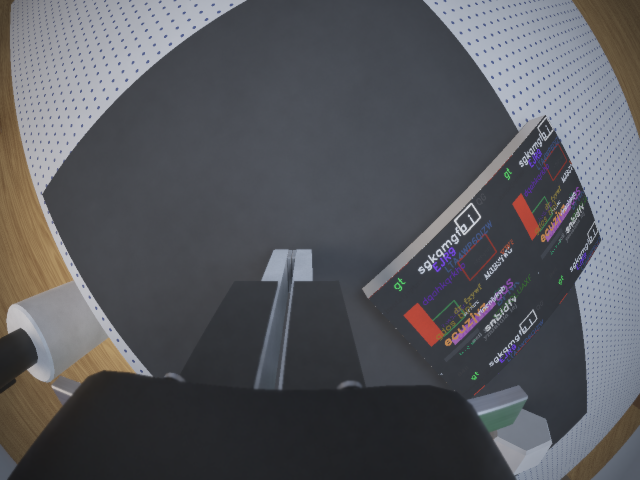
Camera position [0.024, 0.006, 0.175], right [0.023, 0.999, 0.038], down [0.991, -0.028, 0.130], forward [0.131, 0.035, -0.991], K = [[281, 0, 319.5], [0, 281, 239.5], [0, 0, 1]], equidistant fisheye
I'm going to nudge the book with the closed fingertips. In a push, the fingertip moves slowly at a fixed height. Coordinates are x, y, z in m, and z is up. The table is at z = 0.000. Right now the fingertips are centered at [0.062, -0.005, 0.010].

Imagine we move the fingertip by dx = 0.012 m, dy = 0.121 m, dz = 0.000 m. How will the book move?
It slides, and turns counterclockwise by about 25° (seen from above).
